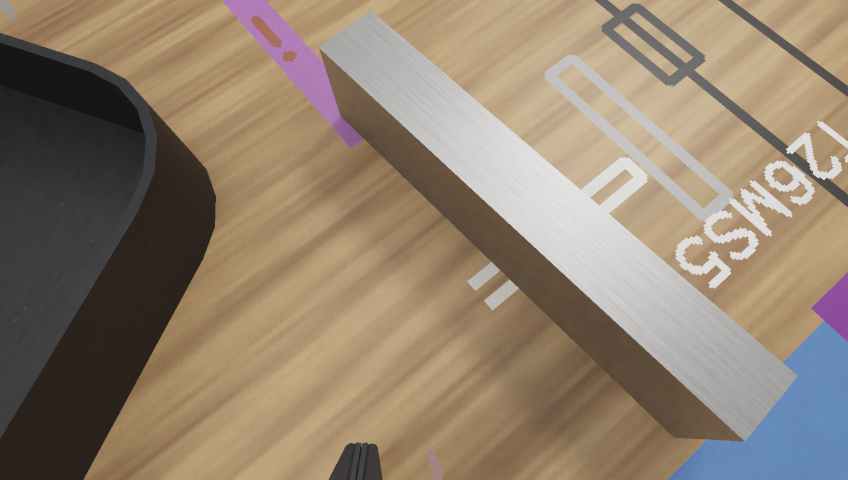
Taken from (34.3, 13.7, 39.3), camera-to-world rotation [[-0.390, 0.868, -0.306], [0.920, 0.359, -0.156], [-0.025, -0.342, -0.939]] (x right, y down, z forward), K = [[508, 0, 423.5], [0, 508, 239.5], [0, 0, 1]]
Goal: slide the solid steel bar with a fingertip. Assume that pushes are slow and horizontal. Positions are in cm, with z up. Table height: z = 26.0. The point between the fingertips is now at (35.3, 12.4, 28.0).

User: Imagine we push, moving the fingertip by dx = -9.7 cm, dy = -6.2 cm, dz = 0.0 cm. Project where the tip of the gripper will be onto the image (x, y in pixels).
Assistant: (312, 17)

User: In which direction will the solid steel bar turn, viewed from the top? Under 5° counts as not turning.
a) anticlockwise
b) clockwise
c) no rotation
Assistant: c
